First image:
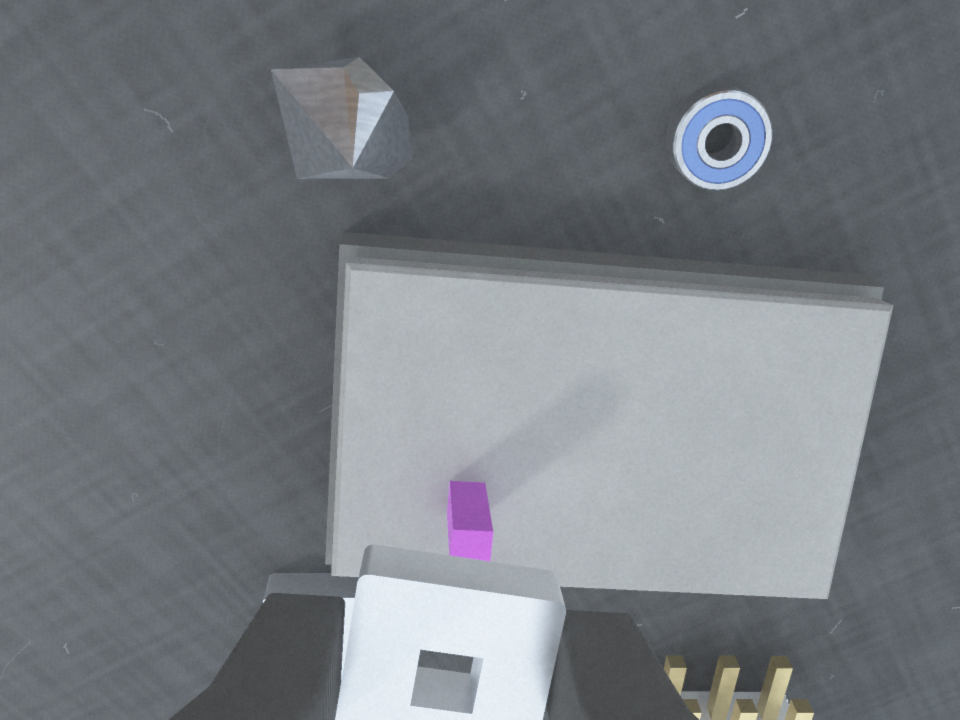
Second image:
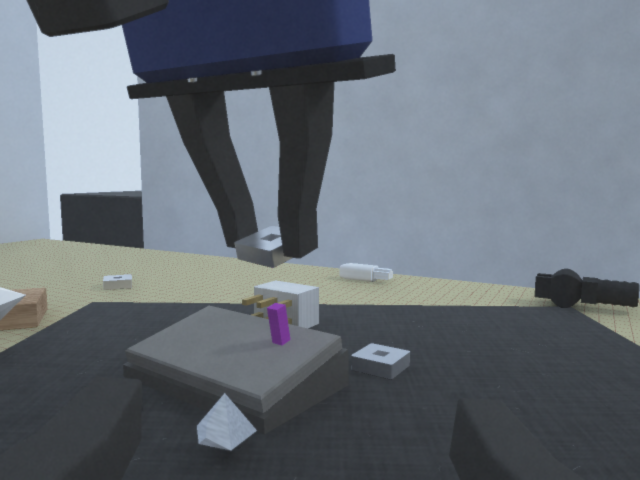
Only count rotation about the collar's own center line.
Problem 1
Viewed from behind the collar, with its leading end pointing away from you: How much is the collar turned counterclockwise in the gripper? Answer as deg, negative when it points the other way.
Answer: -5
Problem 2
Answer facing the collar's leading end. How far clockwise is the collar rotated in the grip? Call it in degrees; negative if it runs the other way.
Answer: -5
